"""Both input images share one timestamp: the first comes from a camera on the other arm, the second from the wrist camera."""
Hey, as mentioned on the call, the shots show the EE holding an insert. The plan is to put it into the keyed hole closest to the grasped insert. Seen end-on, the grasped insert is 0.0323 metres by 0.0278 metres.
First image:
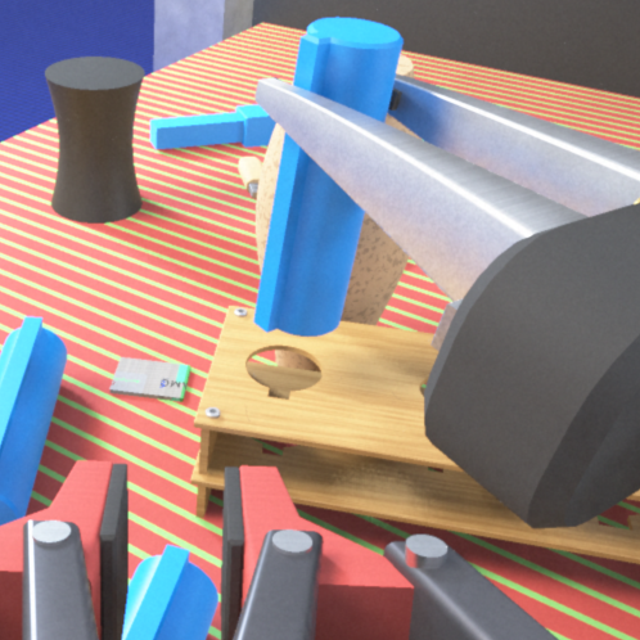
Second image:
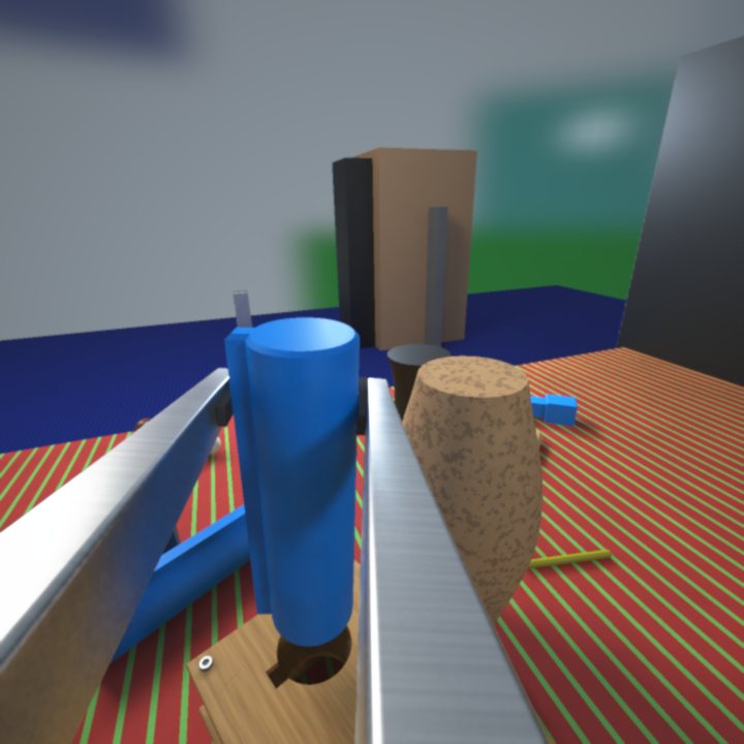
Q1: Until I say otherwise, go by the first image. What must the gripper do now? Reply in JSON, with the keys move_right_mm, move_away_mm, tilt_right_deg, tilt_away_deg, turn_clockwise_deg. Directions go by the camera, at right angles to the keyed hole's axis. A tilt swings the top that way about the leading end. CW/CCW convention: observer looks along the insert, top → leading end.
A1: {"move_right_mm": -3.3, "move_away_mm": 1.1, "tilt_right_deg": -3, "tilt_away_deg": -1, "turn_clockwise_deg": -42}
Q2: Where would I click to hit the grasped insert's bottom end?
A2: (299, 316)
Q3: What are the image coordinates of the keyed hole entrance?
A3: (284, 367)
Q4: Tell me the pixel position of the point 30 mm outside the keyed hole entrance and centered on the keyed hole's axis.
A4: (292, 297)
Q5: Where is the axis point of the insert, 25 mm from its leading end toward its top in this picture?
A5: (311, 254)
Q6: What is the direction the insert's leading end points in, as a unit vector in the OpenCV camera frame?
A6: [-0.08, 0.85, 0.53]
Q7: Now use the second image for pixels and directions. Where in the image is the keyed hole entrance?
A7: (314, 644)
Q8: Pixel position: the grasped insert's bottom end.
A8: (313, 607)
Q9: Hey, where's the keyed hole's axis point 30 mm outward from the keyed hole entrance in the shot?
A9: (308, 586)
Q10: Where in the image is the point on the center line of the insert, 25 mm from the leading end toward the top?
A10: (311, 555)
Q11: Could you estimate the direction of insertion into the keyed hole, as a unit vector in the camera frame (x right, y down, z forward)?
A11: [0.02, 0.93, 0.38]
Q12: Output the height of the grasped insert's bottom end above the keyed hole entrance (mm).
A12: 24
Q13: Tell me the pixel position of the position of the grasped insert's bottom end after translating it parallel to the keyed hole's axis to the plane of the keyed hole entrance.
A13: (317, 652)
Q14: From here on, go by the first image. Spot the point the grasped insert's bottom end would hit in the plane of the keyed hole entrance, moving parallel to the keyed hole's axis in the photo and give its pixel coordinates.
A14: (293, 370)
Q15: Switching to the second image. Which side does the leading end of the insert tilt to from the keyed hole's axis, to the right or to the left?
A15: left
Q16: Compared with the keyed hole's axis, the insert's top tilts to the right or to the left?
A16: right
